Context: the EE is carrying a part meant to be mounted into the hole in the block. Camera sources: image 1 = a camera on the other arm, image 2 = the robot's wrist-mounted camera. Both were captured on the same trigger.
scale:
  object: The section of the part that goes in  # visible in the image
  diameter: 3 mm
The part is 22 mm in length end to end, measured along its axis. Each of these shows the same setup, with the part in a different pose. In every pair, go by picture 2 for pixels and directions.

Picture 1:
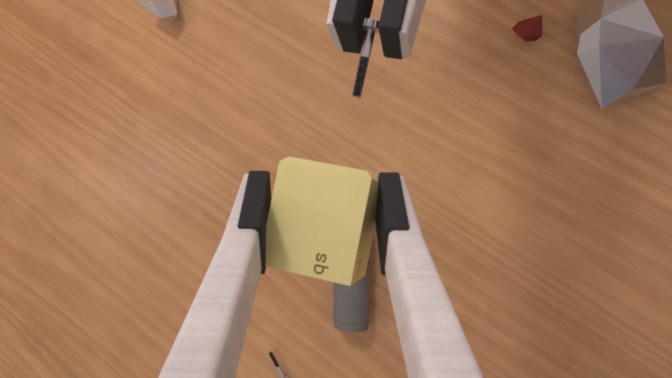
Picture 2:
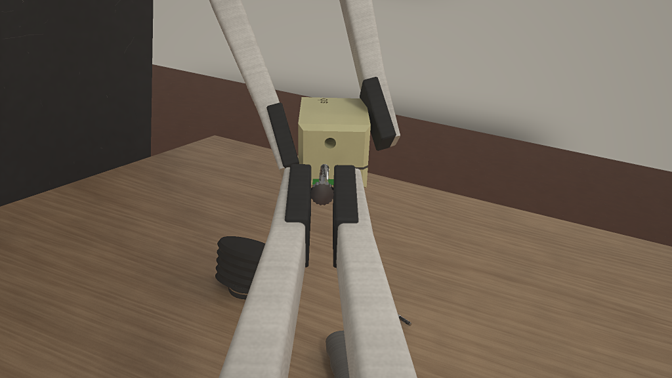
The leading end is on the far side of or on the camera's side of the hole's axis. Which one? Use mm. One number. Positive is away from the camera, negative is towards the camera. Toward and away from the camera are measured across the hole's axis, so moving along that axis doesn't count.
-0.1
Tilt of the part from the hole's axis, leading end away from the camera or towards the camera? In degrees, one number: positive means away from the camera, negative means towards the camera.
5
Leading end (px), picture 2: (324, 167)
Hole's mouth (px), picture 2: (330, 143)
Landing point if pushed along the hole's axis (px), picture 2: (325, 143)

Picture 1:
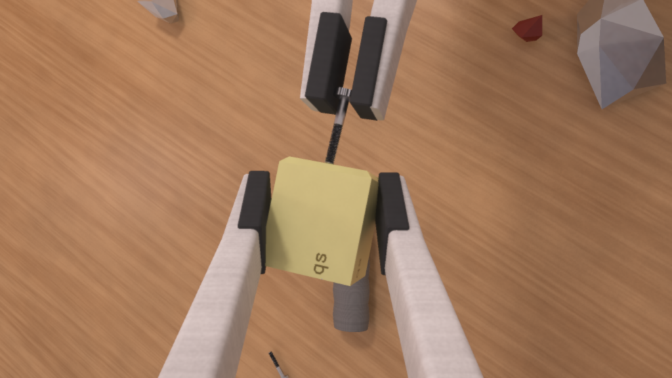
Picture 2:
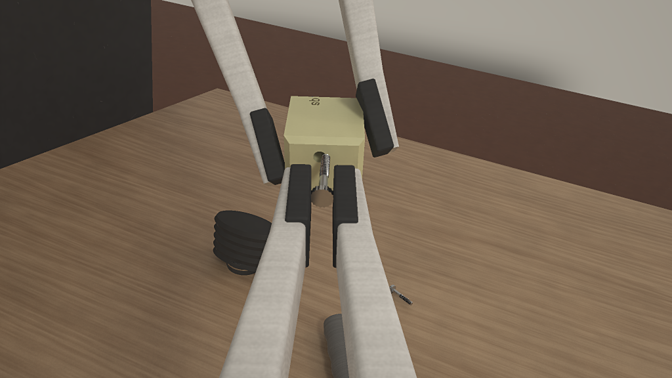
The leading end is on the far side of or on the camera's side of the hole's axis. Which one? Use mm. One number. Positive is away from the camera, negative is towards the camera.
-0.2
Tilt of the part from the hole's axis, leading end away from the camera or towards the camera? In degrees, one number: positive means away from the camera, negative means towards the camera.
-3
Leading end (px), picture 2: (325, 157)
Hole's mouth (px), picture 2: (319, 157)
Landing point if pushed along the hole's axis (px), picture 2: (325, 156)

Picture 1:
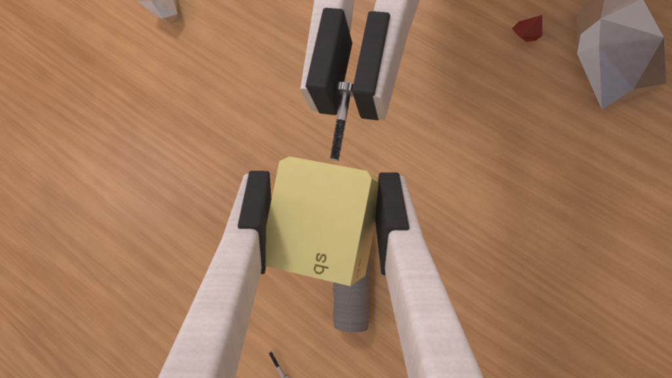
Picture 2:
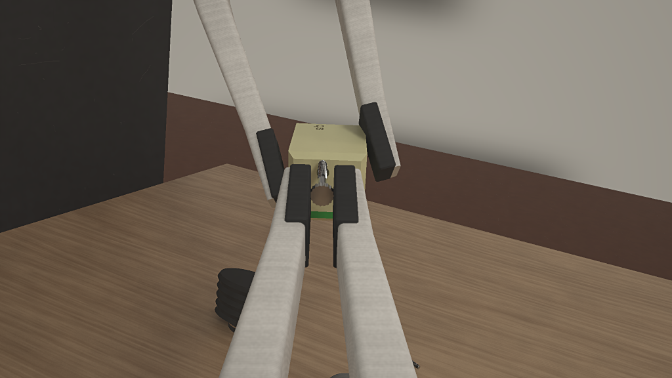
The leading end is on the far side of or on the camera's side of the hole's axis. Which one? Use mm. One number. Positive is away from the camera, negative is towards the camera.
-3.7
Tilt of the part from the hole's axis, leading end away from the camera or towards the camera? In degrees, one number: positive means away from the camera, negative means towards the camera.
-3
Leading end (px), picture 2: (322, 164)
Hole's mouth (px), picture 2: (322, 172)
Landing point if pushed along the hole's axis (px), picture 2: (322, 162)

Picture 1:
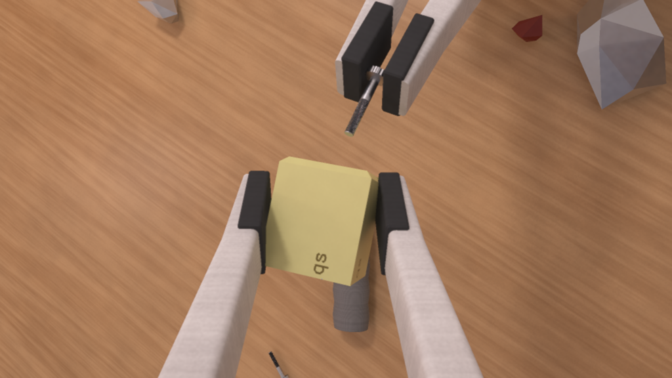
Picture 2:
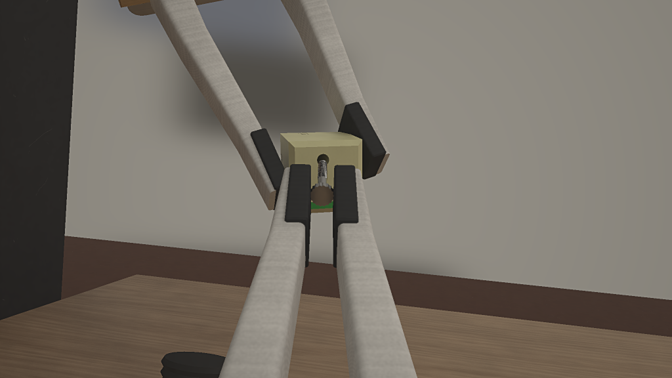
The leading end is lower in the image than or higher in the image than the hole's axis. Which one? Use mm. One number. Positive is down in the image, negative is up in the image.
-0.2
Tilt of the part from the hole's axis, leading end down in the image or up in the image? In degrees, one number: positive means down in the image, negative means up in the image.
-17
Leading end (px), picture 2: (322, 164)
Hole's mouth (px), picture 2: (323, 160)
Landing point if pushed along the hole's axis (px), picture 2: (317, 159)

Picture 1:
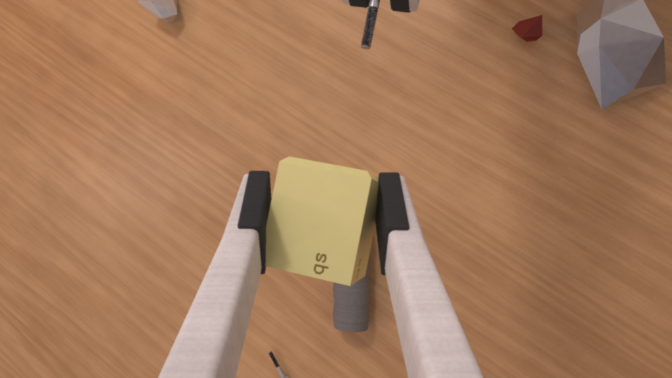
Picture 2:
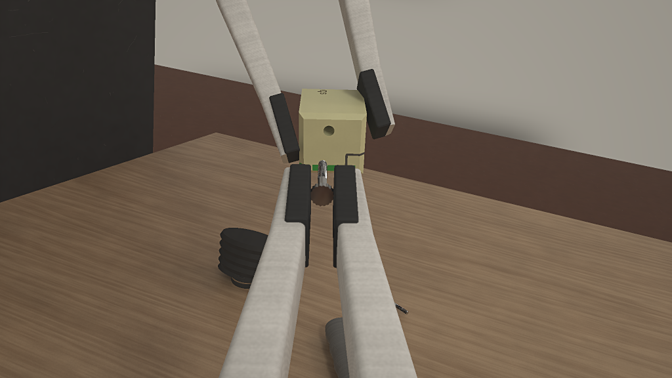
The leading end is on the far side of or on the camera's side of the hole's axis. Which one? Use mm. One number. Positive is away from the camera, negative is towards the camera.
-2.3
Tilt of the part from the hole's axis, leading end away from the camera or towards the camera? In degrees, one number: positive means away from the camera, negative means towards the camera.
0
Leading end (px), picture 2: (322, 164)
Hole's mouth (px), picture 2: (328, 130)
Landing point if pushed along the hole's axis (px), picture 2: (323, 125)
